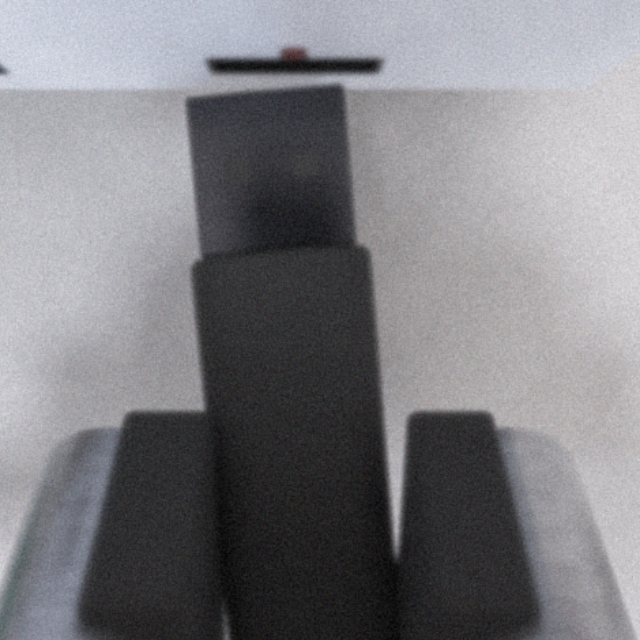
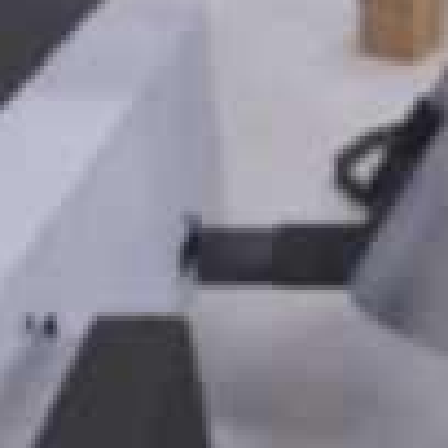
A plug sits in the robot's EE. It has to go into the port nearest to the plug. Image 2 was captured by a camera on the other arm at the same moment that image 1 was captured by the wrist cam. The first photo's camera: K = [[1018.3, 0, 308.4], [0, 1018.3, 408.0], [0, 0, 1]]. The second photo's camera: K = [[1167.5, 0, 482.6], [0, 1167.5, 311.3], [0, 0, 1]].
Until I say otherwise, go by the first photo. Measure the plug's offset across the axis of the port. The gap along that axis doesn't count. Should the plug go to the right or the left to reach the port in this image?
The right
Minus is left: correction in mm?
2.3 mm
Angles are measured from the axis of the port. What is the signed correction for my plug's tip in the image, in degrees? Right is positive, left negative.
5°
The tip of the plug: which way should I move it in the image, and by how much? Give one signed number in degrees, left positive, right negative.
-5°
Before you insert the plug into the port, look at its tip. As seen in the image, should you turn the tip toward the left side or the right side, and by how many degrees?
The right side, 5 degrees
